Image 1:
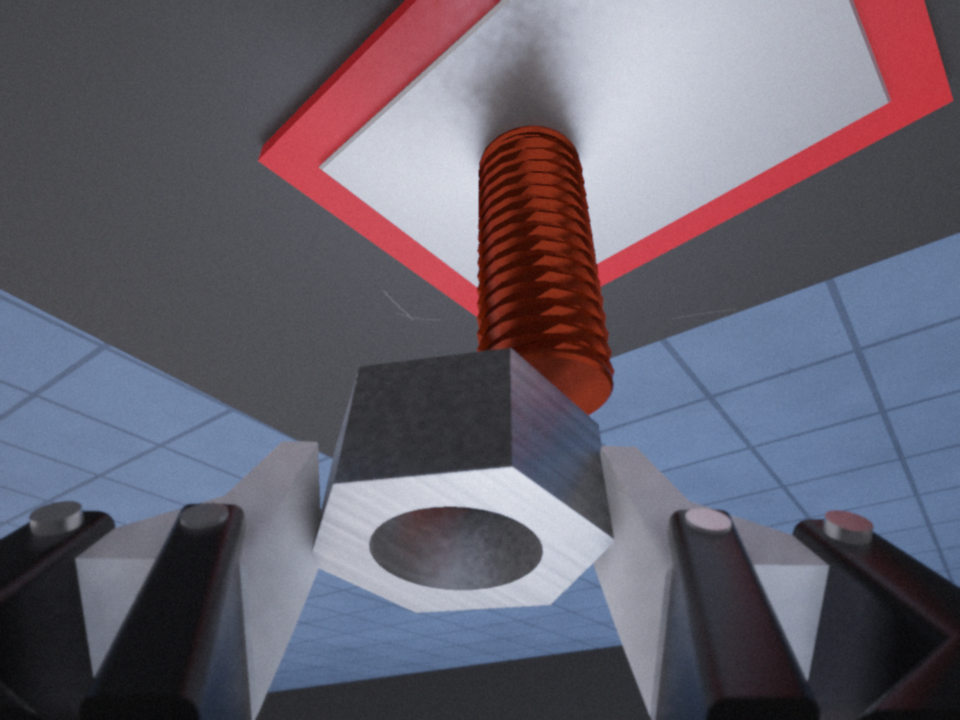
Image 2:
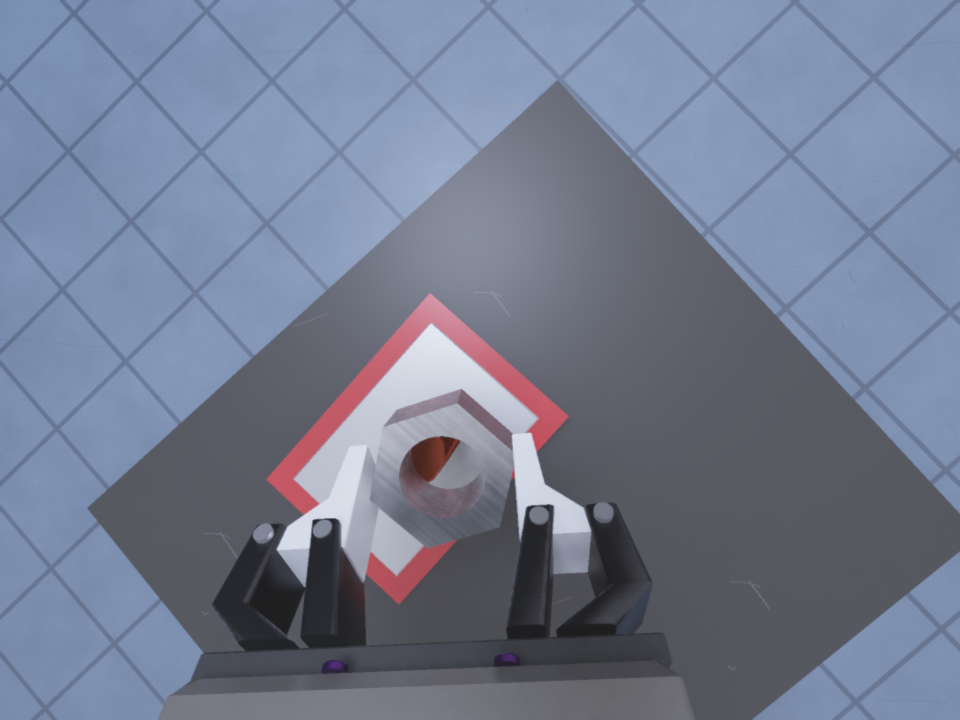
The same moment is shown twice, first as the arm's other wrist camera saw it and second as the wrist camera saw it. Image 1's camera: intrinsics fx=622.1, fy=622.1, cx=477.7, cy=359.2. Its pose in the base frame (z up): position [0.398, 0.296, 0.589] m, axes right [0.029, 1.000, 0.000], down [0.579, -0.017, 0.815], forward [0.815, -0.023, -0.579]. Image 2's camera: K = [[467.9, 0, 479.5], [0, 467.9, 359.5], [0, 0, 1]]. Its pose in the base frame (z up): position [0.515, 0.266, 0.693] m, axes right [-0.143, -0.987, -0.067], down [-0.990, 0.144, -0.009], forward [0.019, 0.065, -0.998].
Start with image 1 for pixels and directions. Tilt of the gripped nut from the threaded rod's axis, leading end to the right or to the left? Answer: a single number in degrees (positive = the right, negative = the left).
0.9
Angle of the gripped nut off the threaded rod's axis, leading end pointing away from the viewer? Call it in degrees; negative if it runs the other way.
9.2
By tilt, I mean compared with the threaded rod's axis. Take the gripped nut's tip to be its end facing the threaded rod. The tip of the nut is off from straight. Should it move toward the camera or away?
toward
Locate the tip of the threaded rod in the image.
(546, 394)
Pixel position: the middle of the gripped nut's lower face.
(462, 437)
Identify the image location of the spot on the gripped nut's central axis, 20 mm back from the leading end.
(456, 549)
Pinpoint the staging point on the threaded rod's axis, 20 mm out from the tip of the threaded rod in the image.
(554, 505)
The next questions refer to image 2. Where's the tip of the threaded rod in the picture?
(411, 454)
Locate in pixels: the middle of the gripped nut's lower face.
(448, 453)
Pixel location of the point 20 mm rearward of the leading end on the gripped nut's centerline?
(442, 477)
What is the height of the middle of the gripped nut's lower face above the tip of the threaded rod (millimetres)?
8.0 mm
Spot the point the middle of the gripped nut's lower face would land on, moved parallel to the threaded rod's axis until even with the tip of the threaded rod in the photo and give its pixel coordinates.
(451, 448)
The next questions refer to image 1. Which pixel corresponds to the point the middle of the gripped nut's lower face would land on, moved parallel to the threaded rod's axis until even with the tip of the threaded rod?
(462, 395)
